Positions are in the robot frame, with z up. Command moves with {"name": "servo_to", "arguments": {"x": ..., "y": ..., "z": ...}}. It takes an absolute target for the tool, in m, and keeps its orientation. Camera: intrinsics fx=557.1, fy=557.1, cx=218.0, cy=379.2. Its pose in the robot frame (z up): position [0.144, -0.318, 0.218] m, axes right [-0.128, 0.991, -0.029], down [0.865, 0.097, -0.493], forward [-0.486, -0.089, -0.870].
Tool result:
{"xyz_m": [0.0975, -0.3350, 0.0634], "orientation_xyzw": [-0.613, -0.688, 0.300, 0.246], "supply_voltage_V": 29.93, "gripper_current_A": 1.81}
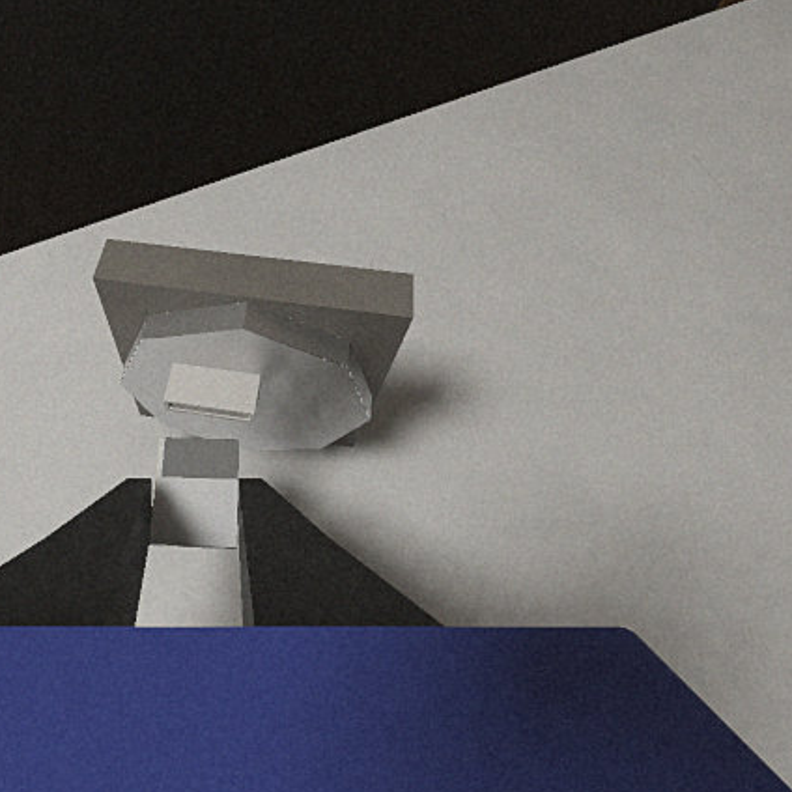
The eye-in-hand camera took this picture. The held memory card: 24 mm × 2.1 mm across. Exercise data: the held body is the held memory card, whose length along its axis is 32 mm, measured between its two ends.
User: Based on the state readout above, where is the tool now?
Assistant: [0.0975, -0.3350, 0.0634]
